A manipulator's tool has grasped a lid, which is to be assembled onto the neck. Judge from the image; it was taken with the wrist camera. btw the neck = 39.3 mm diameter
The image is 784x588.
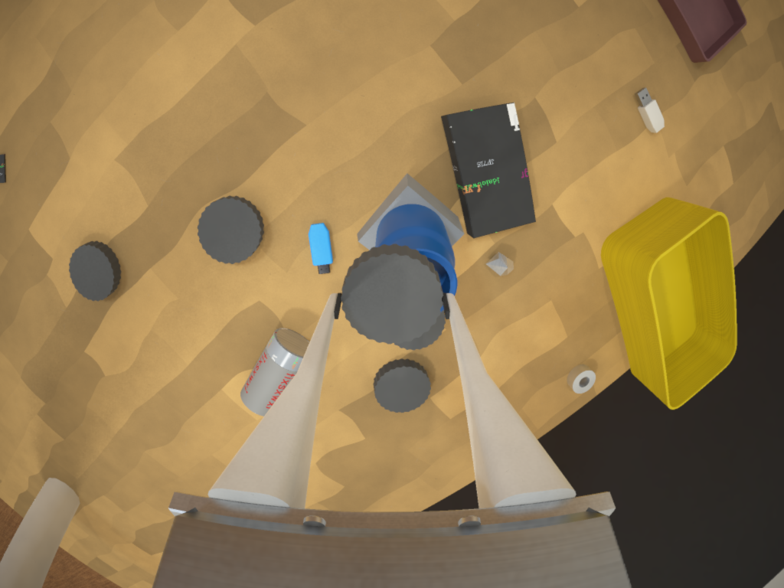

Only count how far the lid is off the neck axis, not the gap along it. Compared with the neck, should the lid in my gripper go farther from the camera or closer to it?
It should go farther from the camera.
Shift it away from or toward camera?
Away
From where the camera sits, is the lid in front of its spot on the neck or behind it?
in front
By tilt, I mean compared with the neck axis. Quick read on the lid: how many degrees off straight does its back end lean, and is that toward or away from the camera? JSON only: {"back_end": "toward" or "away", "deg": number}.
{"back_end": "toward", "deg": 3}
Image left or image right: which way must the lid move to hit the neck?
Image right
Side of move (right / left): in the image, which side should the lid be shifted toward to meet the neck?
Right
